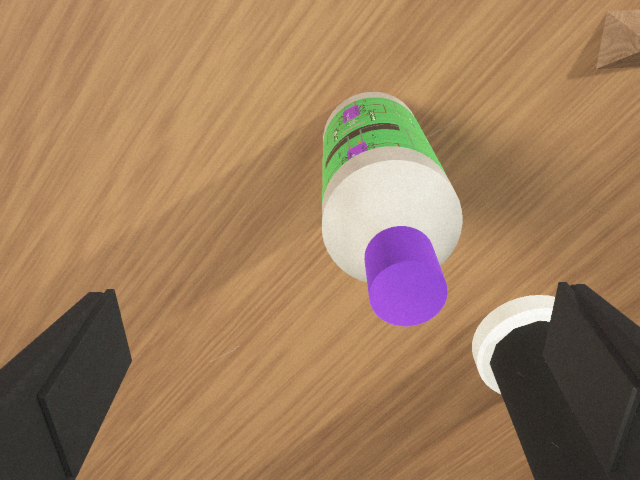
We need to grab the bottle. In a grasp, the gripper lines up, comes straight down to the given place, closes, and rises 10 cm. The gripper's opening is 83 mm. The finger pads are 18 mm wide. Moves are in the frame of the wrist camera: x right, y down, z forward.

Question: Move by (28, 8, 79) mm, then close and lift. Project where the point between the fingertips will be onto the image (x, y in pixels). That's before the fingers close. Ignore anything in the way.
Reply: (410, 311)

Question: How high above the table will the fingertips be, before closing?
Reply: 189 mm

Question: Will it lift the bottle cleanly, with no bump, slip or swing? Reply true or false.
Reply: false
